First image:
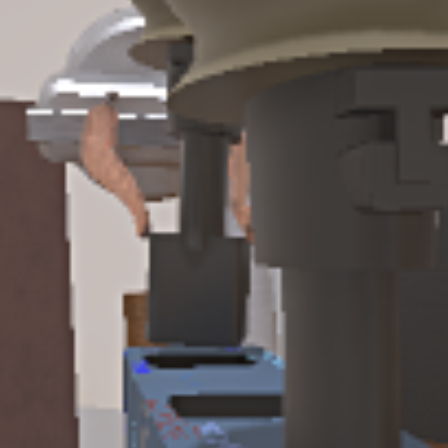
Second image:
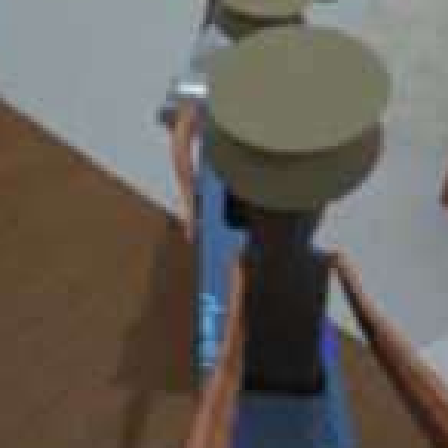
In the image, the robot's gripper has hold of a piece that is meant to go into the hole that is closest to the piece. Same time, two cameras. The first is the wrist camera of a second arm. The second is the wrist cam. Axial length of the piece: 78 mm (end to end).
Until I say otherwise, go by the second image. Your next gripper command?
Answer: Tilt the piece's tail end 3.1° right, pivoting on its tip. Twist it 15.7° counterclockwise, as seen from its tail end. Shift the piece 1.4 mm away from the camera. Then guide it straight in.

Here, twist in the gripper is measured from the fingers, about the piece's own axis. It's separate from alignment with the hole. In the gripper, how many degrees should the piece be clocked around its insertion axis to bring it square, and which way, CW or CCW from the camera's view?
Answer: 15.7° CCW

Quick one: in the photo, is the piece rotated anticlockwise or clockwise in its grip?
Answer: It's rotated clockwise in its grip.

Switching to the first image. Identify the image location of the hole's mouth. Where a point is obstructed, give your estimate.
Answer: [198, 360]

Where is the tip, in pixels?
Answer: [197, 341]

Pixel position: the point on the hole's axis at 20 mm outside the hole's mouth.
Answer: [197, 273]

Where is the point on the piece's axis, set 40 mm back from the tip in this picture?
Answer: [204, 168]

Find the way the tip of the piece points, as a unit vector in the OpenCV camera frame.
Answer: [-0.04, 1.00, 0.01]

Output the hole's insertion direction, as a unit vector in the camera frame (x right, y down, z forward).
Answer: [0.01, 1.00, 0.00]

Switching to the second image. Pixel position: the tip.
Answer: [278, 346]

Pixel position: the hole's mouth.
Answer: [275, 353]

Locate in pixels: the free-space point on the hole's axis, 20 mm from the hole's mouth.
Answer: [284, 297]

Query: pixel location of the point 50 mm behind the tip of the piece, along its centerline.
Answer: [290, 186]

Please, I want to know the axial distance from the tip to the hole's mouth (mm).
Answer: 4.3 mm

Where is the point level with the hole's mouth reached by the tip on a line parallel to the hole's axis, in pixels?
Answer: [276, 358]

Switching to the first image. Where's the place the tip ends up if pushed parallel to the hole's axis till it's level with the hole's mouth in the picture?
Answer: [197, 359]
